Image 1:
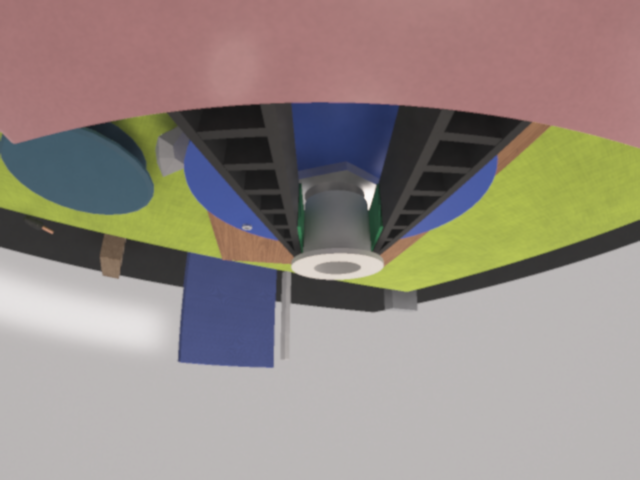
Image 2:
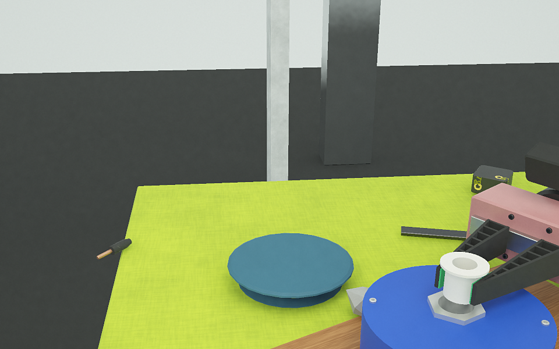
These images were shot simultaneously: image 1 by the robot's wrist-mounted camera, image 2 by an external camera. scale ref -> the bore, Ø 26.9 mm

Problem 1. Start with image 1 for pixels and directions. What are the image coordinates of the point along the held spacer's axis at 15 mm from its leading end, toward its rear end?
[336, 239]
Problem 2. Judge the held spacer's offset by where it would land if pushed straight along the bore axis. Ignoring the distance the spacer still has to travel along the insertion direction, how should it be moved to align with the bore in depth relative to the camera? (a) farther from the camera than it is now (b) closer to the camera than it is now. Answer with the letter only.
a
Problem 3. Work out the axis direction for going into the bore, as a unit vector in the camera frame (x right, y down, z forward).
[0.00, -0.93, 0.36]
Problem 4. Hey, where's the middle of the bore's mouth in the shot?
[334, 197]
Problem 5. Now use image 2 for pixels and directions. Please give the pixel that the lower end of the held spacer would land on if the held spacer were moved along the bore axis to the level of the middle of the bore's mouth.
[459, 302]
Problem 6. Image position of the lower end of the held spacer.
[460, 294]
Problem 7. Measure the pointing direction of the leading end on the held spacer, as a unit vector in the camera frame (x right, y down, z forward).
[0.00, 0.93, 0.38]
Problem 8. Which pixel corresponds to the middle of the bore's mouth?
[456, 304]
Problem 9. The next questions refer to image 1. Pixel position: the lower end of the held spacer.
[336, 205]
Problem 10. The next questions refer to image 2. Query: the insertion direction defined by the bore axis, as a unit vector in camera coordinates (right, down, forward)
[0.00, 0.93, 0.38]
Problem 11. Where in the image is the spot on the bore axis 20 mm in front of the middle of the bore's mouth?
[458, 281]
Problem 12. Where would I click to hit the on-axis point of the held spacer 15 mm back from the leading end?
[462, 277]
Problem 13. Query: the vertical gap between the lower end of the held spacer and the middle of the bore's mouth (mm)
6.7
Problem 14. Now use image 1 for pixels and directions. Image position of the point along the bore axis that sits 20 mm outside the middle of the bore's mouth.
[335, 239]
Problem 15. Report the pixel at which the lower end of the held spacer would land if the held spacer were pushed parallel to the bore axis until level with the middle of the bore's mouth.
[335, 192]
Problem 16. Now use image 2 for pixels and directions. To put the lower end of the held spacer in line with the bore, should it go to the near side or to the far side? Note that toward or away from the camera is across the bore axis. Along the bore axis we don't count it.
Near side
